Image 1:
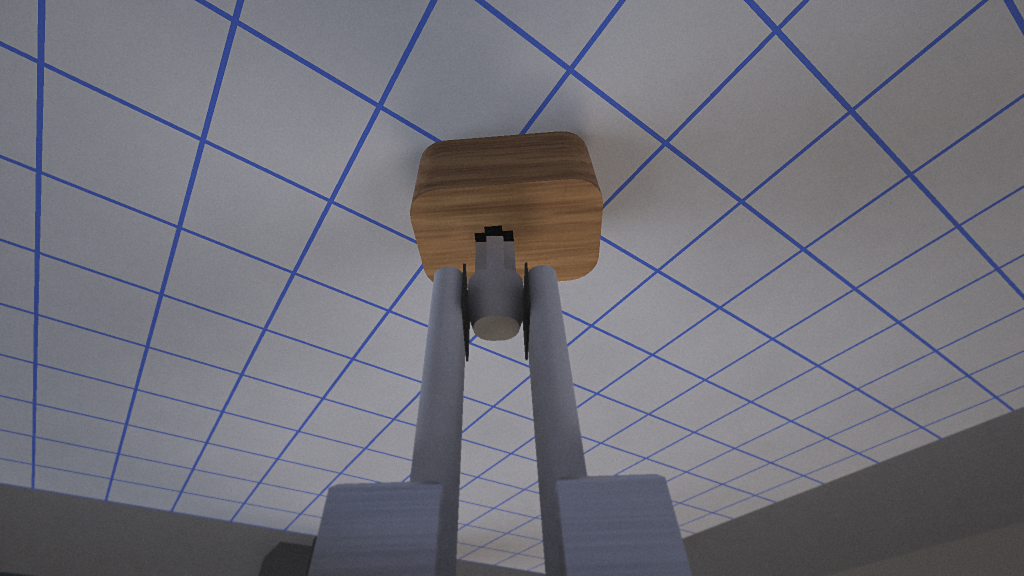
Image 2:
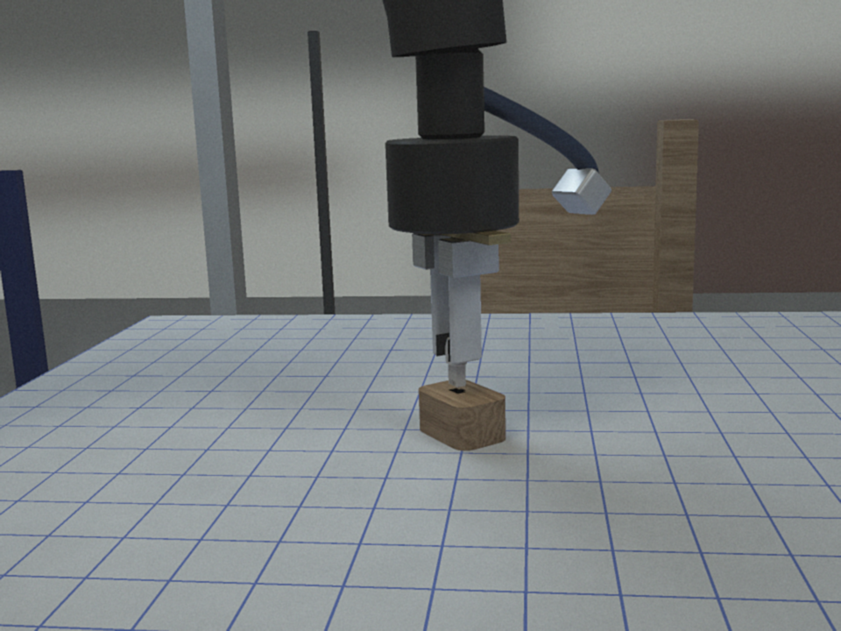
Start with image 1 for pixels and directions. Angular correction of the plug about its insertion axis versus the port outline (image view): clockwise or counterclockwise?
counterclockwise

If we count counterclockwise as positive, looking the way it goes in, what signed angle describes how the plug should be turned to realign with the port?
4°
